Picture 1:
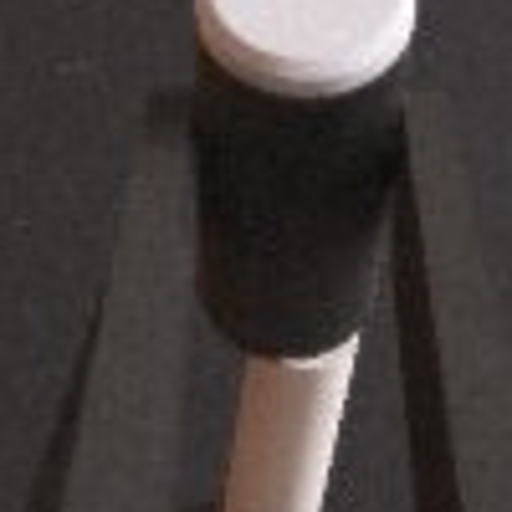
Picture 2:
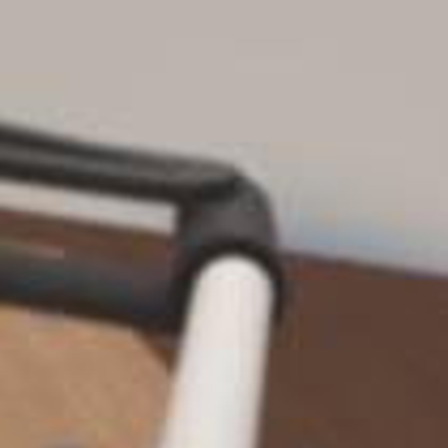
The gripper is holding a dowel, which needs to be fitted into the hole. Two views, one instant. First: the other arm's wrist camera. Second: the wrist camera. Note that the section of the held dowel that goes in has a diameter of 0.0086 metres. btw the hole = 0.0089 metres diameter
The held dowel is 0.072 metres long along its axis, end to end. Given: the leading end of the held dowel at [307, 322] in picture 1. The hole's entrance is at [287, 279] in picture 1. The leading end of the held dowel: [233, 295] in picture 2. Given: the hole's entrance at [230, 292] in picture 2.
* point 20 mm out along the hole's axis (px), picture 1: [279, 394]
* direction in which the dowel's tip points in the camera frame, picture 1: [0.12, -0.71, -0.69]
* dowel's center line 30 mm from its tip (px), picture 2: [214, 408]
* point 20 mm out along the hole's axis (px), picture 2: [234, 348]
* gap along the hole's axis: 7.3 mm
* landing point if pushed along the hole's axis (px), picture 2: [231, 277]
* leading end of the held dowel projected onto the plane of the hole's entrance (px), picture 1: [311, 277]
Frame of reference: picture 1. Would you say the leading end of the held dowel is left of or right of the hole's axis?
right
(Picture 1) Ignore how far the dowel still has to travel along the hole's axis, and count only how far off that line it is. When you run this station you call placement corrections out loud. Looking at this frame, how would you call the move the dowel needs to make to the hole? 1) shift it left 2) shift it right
1
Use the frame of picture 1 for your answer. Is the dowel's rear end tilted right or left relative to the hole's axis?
left
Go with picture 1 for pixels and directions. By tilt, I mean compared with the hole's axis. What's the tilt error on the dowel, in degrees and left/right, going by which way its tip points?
4° right
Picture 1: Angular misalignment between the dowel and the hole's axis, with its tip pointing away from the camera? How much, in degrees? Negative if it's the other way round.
5
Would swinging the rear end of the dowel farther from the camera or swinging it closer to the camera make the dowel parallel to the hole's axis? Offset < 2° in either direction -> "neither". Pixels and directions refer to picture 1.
farther
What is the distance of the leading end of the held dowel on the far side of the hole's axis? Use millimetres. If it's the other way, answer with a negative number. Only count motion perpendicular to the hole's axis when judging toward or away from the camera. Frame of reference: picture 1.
0.3
